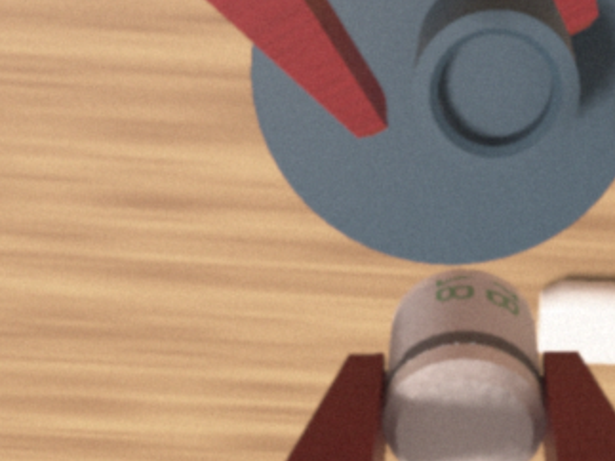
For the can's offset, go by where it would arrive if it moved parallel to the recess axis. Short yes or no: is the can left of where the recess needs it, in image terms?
Yes

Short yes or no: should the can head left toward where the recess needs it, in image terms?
No

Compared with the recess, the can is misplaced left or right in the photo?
Left

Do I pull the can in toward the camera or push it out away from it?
Pull it in toward the camera, 4.9 mm.
